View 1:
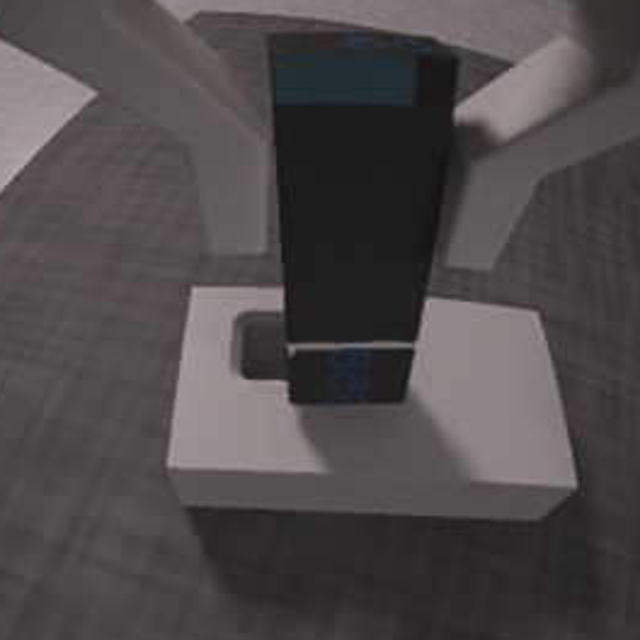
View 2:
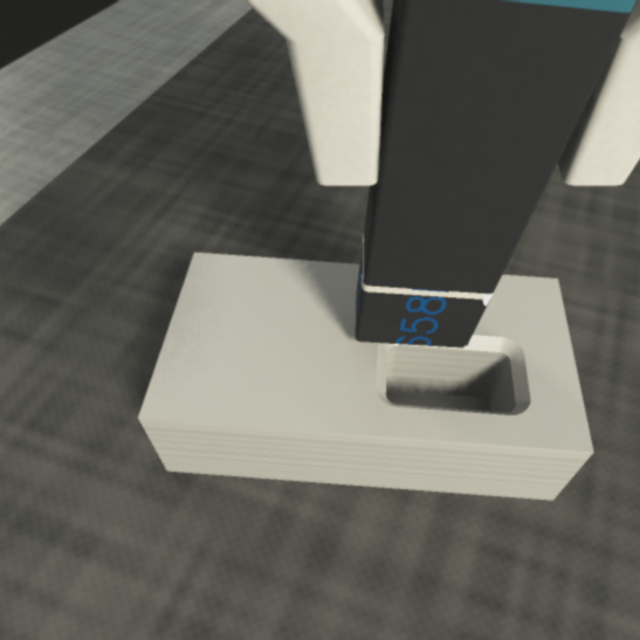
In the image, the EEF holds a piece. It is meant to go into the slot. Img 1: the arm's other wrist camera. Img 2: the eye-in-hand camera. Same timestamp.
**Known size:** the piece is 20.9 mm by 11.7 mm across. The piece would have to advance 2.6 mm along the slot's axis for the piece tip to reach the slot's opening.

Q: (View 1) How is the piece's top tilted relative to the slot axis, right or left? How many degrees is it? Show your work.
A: Bottom at [344, 380]
50 mm back along its center line: [358, 114]
If it were straight, that would be at [385, 140]
The difference has a component of 27.5 px left
At about 8.57 px/mm, that's 27.5 / 8.57 = 3.2 mm
Its top leans asin(3.2 / 50) = 4° that way, so its bottom points right
Final answer: Left, 4°
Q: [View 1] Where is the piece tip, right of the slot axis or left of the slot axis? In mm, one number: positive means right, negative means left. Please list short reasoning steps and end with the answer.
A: Bottom at [344, 380], slot at [301, 346]
Gap along the axis ≈ 2.6 mm
Pushed straight in, it lands at [343, 388]
Its miss has a component of 46.7 px right
Scale that way ≈ 5.26 px/mm
Offset = 46.7 / 5.26 = 8.9 mm
Final answer: 8.9
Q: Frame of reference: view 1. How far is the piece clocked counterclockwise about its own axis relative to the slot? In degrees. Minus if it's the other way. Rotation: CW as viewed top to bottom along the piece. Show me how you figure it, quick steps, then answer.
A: Across its bottom, its midline runs from [287, 381] to [400, 379]
Matched to the slot, that would run from [287, 379] to [401, 382]
So it's rolled about 3° counterclockwise
Final answer: 3
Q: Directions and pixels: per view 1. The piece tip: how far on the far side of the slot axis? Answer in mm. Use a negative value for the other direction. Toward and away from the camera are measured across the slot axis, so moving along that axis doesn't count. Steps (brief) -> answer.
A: View 1: bottom at [344, 380], slot at [301, 346]
View 2: bottom at [411, 319], slot at [452, 370]
Let g be the gap along the axis, d the offset away from view 1's camera, and s the offset to the right in view 1
s ≈ 8.9 mm
In view 1 it looks -5.6 mm out along the axis: 0.61 g + 0.79 d - 0.05 s = -5.6
In view 2 it looks 7.0 mm out along the axis: 0.67 g - 0.74 d - 0.11 s = 7.0
Solving: g = 2.5 mm, d = -8.5 mm
Final answer: -8.5
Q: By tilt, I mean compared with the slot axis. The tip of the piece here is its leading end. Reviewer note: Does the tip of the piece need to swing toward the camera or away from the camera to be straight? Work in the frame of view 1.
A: The tip needs to swing 8° away from the camera.
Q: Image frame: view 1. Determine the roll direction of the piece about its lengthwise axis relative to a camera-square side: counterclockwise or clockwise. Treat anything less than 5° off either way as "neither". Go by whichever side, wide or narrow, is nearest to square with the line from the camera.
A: Counterclockwise
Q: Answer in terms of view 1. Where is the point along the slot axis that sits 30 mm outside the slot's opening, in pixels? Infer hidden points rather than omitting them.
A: [307, 228]
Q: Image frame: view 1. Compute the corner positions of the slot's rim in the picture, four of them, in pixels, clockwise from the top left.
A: [243, 316], [359, 321], [363, 379], [238, 374]
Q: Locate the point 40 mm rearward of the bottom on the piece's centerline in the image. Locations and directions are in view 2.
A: [472, 108]
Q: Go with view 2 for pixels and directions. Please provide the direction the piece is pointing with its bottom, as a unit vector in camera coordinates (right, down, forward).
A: [-0.07, 0.39, 0.92]
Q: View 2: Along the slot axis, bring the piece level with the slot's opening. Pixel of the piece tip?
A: [409, 329]
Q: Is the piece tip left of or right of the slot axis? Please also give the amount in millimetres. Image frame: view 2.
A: Left, 9.5 mm
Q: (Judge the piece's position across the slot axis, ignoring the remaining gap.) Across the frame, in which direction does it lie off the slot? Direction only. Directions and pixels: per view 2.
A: left
